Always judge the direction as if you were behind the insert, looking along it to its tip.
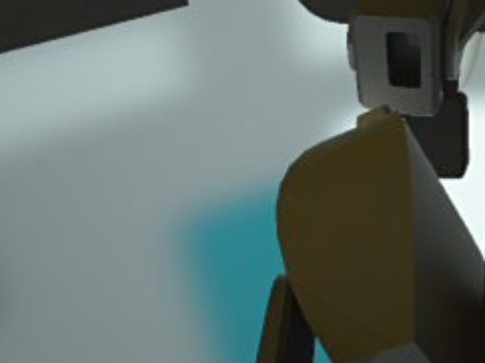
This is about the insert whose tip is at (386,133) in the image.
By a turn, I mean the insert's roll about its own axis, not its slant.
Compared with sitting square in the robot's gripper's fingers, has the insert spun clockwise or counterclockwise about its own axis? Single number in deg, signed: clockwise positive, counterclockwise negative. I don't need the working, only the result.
-22.6

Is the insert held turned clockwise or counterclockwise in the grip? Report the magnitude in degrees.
counterclockwise, 22.6 deg
